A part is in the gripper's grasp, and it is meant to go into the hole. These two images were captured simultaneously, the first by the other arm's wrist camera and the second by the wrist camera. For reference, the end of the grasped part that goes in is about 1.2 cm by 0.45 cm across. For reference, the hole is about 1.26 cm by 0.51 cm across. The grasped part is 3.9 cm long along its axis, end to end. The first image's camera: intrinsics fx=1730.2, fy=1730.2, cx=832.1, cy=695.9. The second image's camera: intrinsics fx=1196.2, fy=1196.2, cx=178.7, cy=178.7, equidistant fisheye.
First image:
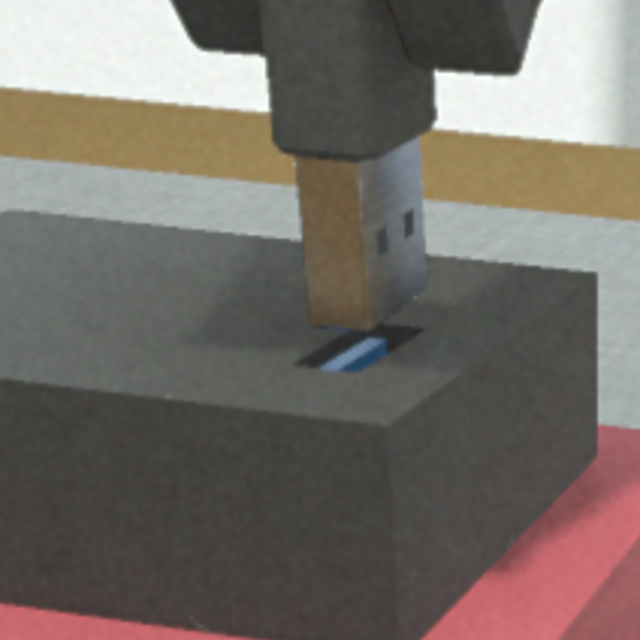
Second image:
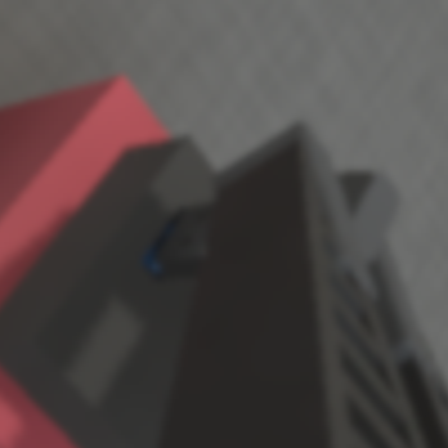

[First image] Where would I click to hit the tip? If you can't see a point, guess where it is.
(370, 307)
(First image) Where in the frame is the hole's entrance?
(361, 346)
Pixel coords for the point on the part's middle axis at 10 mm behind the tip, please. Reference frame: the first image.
(360, 168)
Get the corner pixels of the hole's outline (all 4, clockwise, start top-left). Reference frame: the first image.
(289, 365), (364, 321), (427, 328), (357, 373)
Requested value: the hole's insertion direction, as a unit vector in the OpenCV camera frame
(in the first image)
[-0.06, 0.89, 0.45]
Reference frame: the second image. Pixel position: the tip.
(178, 242)
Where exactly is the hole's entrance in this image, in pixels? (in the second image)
(170, 243)
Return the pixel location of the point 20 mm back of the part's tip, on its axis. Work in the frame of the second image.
(271, 230)
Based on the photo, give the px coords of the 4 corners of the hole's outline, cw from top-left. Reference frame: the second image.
(181, 204), (199, 227), (159, 283), (140, 260)
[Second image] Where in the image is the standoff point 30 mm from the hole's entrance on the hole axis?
(309, 231)
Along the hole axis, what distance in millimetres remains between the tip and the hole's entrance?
2.8 mm
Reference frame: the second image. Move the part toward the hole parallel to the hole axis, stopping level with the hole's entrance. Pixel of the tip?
(166, 243)
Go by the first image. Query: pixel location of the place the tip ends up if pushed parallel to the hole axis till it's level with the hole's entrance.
(373, 345)
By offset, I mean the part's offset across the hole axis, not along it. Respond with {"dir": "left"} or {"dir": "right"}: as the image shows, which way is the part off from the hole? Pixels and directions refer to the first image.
{"dir": "right"}
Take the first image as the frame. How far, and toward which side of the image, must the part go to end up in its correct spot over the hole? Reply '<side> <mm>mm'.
left 0.8mm
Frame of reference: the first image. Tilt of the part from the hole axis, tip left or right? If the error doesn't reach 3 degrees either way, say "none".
none
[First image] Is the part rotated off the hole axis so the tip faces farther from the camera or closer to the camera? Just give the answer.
Farther
